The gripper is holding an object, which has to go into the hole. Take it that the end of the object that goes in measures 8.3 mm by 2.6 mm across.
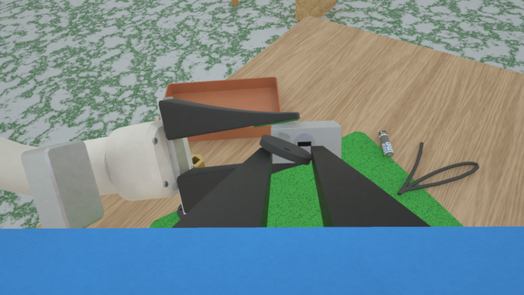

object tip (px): [285, 135]
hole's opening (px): [304, 144]
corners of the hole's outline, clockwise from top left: [297, 141], [311, 141], [311, 146], [297, 146]
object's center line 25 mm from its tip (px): [285, 142]
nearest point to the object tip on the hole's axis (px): [304, 144]
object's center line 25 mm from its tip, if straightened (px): [285, 143]

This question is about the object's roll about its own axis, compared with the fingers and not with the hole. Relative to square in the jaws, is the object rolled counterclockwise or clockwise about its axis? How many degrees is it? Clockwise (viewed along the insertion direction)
24° clockwise

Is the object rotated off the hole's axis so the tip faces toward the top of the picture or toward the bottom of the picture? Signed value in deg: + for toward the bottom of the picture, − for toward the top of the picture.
0

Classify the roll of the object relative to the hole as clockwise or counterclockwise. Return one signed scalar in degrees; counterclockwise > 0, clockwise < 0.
-24

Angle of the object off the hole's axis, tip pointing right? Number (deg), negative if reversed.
0

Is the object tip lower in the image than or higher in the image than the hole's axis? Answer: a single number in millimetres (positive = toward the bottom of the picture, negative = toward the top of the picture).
-5

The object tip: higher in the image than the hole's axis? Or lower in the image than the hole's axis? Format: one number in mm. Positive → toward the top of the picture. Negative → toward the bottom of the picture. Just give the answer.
+5
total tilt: 0°
